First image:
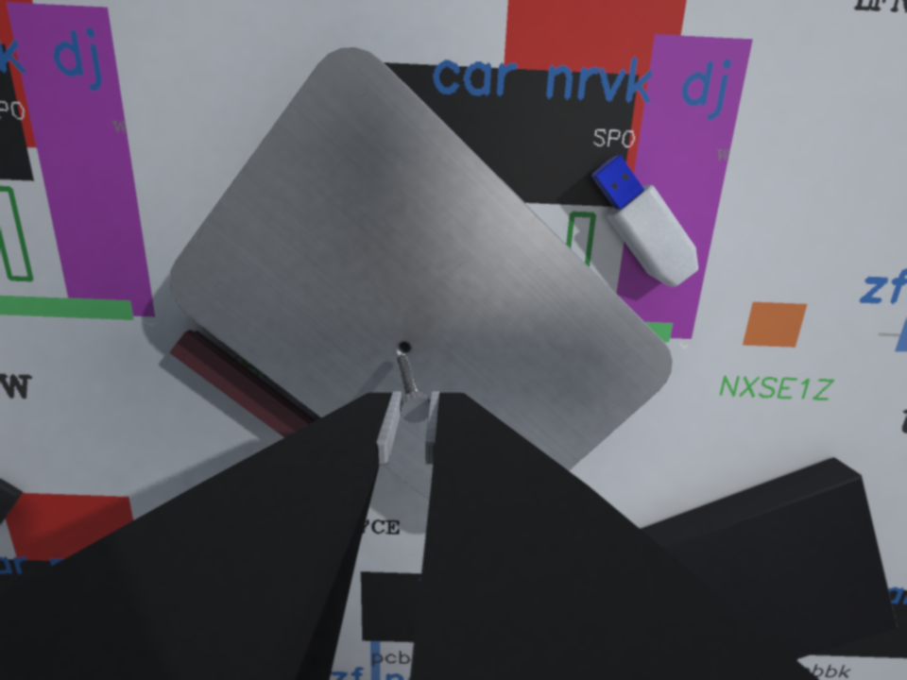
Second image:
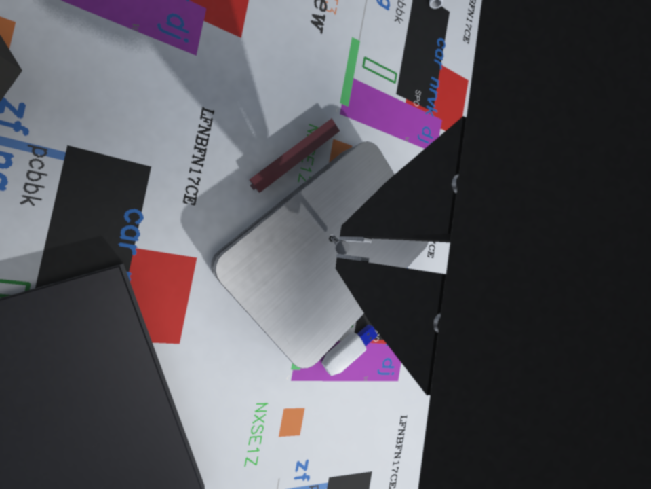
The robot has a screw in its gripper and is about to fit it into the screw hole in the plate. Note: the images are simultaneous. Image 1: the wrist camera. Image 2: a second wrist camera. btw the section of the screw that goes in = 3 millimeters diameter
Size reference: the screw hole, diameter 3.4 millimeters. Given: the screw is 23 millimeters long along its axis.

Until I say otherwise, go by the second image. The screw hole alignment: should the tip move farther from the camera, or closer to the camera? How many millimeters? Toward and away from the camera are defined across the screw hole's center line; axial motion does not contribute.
Farther, 1.4 mm

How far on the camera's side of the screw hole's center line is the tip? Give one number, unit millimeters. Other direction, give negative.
1.4

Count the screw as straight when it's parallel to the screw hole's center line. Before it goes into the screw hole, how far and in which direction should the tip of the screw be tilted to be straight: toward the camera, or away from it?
14° toward the camera

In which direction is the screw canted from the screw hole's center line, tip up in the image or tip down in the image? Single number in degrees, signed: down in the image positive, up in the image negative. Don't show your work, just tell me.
-12
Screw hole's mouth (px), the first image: [404, 348]
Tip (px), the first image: [402, 358]
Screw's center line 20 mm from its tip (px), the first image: [414, 403]
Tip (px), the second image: [333, 237]
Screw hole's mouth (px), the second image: [332, 238]
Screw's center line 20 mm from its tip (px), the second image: [341, 246]
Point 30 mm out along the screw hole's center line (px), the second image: [359, 239]
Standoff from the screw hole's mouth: 4.3 mm
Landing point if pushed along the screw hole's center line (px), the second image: [329, 237]
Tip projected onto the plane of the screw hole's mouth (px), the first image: [404, 353]
